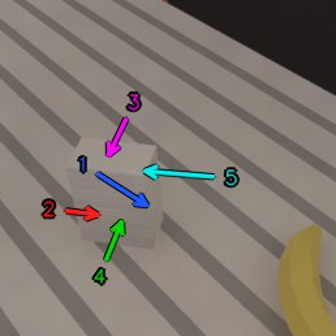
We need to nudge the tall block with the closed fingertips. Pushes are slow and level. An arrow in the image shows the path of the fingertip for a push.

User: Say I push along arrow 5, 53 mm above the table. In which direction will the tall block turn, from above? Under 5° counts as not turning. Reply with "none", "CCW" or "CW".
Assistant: CCW
